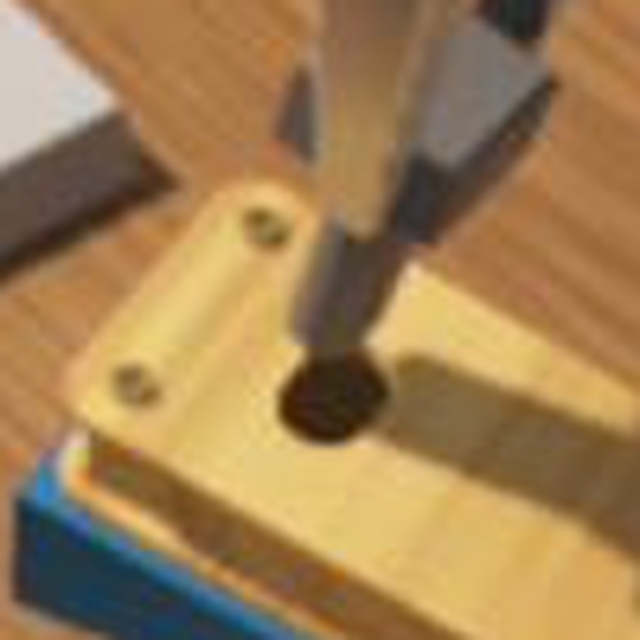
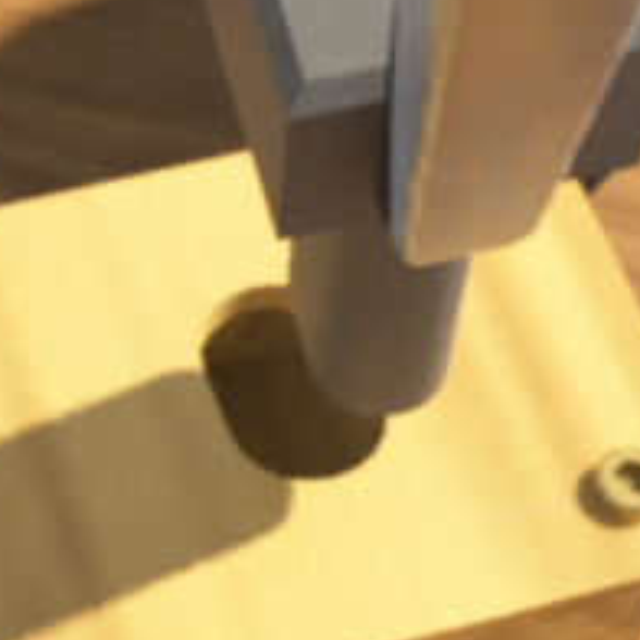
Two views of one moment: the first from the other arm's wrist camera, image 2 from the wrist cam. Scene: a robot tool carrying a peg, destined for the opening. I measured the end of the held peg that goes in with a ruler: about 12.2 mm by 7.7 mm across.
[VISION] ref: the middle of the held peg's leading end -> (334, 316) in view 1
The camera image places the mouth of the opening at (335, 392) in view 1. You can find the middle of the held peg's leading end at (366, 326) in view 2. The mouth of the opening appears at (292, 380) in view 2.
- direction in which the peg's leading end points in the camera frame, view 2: [-0.01, 0.40, 0.92]
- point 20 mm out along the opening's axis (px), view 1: (360, 273)
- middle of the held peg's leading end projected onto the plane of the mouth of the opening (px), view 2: (350, 405)
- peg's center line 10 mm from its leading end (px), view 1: (359, 253)
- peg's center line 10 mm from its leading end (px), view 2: (381, 231)
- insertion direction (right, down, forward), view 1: [-0.30, 0.46, 0.84]
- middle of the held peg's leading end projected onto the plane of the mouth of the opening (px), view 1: (325, 361)
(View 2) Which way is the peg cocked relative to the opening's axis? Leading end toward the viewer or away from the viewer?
away
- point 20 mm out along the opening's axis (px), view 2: (329, 159)
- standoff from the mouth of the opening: 7.8 mm
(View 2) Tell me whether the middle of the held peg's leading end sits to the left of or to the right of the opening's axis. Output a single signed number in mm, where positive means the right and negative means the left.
3.5
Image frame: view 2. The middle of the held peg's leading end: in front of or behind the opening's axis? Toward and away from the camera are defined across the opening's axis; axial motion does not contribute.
in front
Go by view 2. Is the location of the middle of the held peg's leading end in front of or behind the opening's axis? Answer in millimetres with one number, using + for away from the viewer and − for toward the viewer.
-1.0
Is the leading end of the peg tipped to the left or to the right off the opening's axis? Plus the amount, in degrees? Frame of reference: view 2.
1 degree right
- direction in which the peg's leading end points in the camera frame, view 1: [-0.40, 0.48, 0.78]
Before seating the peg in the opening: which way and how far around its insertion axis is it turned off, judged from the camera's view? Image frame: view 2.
clockwise 4°
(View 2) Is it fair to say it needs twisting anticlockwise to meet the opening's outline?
Yes
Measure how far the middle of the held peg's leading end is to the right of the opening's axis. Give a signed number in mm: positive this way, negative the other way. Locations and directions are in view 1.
-1.5
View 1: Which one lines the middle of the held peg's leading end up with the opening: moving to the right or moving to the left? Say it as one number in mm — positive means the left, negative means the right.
-1.5
